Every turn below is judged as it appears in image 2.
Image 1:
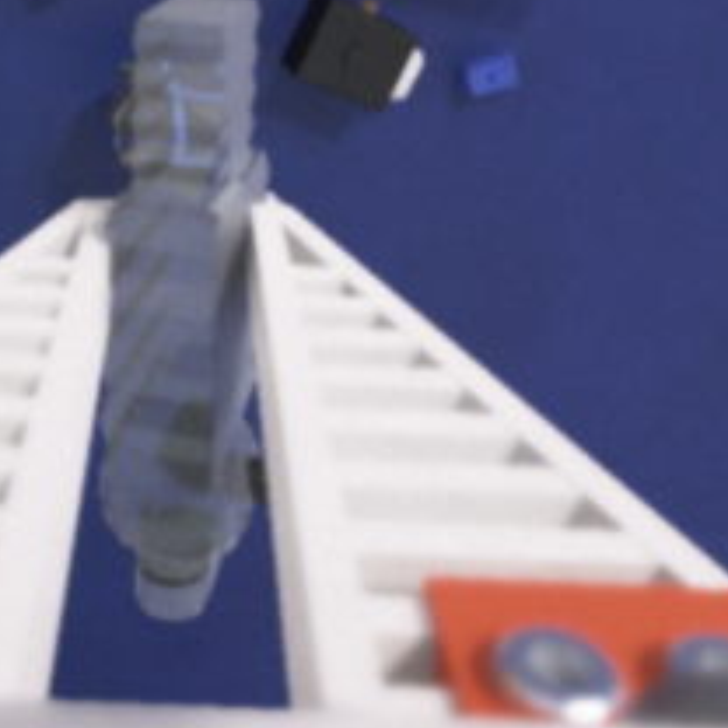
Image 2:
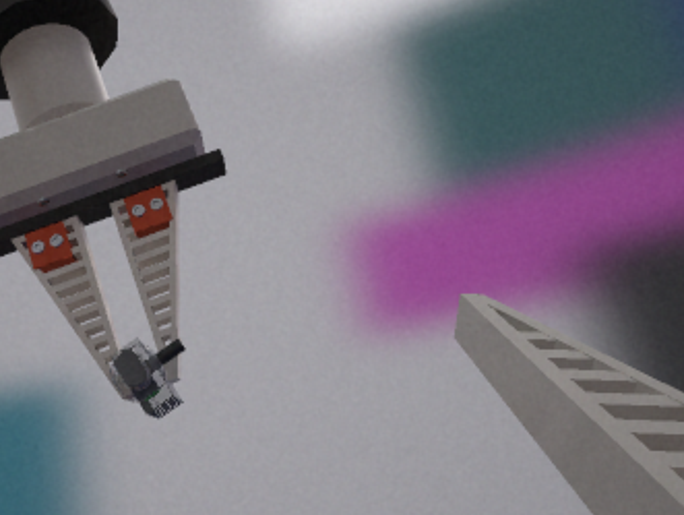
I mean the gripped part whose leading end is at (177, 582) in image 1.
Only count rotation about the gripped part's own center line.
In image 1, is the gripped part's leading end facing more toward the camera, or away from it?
away

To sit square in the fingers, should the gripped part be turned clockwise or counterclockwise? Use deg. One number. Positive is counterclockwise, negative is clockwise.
-14

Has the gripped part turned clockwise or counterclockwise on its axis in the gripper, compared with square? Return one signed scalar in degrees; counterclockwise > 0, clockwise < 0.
14
